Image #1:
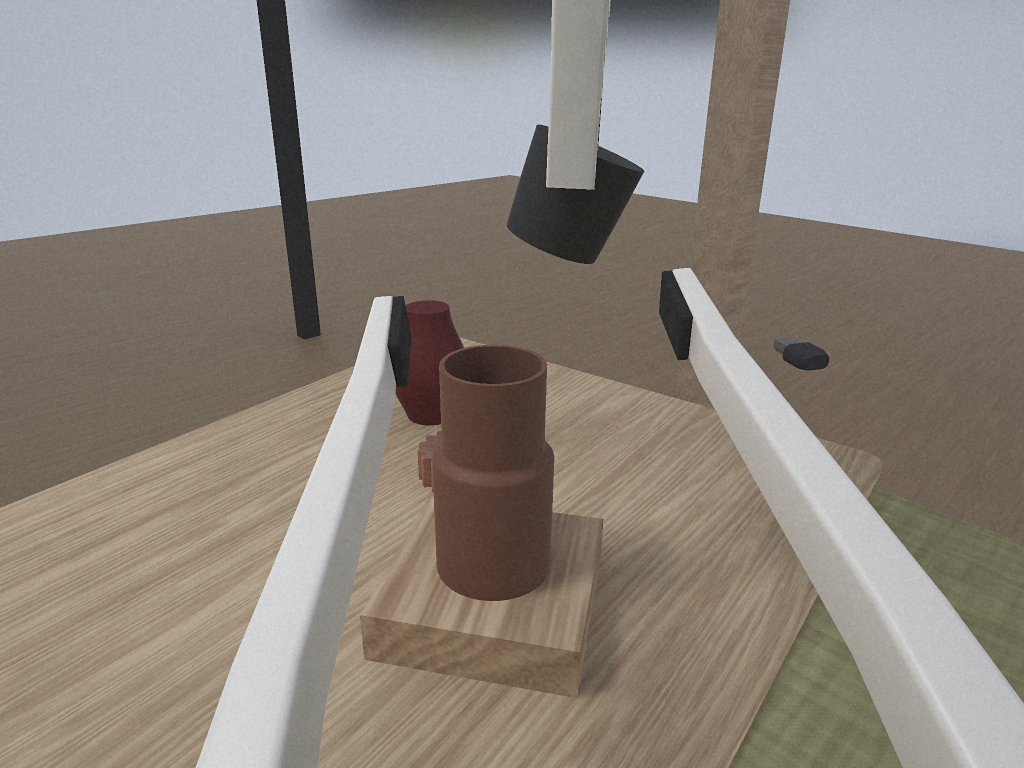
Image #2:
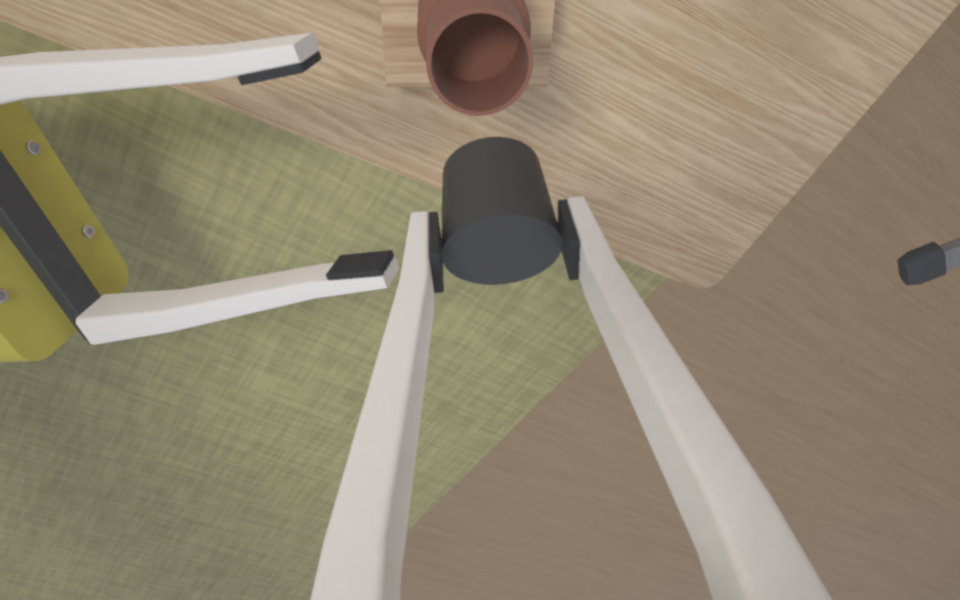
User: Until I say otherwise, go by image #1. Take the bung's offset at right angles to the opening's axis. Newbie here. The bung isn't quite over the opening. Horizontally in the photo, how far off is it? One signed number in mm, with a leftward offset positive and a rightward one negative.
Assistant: -16.1 mm
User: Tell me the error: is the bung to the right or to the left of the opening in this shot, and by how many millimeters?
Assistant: To the right, 16.1 millimeters
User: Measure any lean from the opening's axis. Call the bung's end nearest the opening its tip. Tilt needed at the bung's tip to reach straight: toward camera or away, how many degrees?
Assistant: Toward, 2°
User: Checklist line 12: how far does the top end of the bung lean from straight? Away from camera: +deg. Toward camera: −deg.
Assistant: -2°
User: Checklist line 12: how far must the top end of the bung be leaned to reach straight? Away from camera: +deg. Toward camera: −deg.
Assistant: 2°
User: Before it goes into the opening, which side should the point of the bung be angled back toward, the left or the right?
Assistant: It should be angled back toward the right.
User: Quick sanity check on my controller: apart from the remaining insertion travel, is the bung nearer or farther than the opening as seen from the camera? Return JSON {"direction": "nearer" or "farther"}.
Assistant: {"direction": "nearer"}
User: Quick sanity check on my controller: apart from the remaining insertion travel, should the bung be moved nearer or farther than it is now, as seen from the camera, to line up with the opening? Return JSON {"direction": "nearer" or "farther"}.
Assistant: {"direction": "farther"}
